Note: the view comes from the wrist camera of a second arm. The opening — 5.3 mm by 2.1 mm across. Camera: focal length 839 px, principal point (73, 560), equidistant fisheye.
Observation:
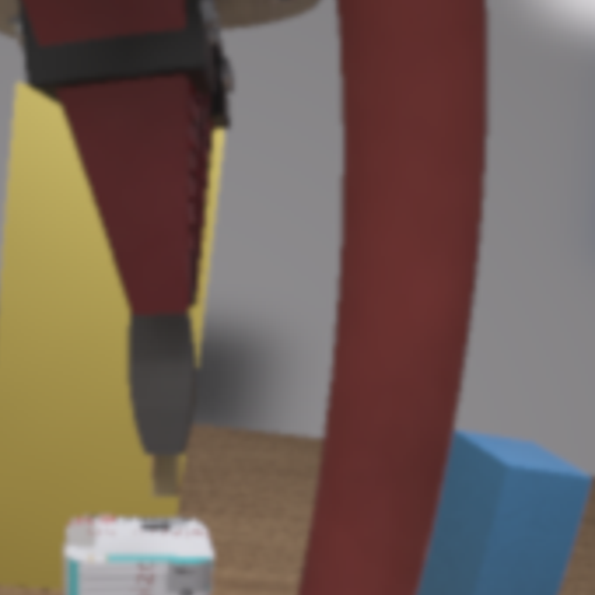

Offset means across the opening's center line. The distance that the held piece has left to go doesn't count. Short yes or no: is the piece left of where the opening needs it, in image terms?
No

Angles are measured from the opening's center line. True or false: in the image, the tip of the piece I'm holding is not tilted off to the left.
True
